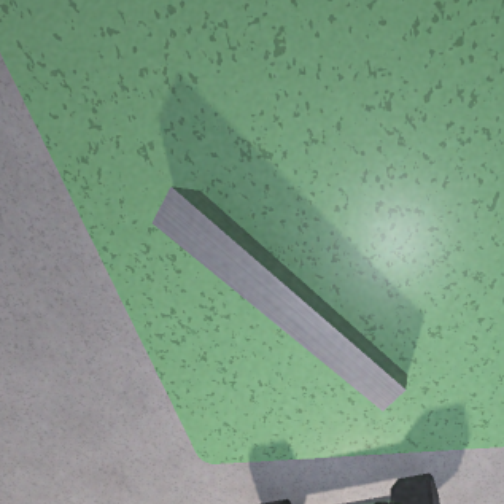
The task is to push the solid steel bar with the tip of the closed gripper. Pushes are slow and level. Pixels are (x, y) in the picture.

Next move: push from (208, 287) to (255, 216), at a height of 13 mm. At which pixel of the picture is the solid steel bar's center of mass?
(299, 310)

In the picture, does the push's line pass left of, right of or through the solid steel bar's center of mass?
Left of it

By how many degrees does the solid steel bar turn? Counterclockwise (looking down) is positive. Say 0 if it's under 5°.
-27
